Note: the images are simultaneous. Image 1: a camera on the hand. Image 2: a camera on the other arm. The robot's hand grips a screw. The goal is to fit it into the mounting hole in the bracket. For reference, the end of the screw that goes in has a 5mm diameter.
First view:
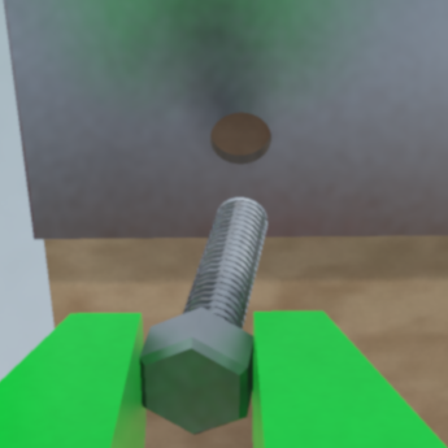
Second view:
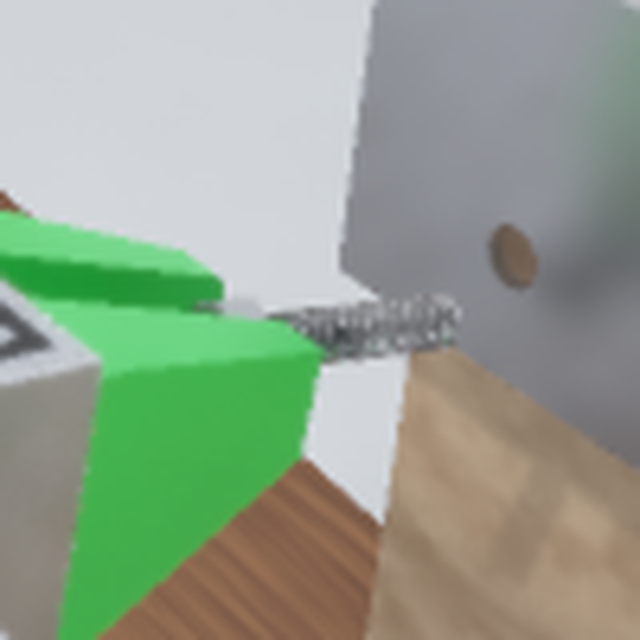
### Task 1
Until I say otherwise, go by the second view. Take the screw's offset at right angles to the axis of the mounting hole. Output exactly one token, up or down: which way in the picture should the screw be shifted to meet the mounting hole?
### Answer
up
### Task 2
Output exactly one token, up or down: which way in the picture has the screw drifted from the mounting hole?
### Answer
down
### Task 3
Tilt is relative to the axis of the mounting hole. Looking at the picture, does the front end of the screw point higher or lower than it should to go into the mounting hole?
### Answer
lower
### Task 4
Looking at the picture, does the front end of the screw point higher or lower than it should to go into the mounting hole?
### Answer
lower
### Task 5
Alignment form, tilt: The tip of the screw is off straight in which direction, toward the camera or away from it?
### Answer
The tip is off straight by 4.0° toward the camera.
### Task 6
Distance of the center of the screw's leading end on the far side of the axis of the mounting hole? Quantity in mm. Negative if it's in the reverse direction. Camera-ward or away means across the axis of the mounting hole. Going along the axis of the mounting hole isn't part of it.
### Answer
2.8
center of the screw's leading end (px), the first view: x=242, y=218
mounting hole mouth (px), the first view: x=240, y=138
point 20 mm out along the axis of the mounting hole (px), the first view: x=245, y=273
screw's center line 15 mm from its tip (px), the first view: x=213, y=317
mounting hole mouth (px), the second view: x=512, y=257
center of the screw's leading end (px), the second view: x=444, y=321
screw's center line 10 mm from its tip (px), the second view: x=346, y=332
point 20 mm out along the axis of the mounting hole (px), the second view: x=336, y=317
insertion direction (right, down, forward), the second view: [0.86, -0.23, 0.46]
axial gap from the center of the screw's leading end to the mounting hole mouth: 7.1 mm
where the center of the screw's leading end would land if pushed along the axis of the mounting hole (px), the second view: x=505, y=299
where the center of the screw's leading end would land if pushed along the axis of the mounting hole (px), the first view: x=240, y=175
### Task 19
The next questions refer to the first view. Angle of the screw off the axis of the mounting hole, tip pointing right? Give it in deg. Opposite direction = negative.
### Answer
9.6
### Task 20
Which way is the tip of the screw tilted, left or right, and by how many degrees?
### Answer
Right, 9.6 degrees
